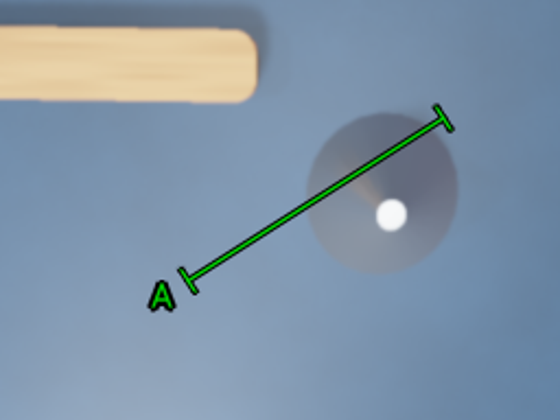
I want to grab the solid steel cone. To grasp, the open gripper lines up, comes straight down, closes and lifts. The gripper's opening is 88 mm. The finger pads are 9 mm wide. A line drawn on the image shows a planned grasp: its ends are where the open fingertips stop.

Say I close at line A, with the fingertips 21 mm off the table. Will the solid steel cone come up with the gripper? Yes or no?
No
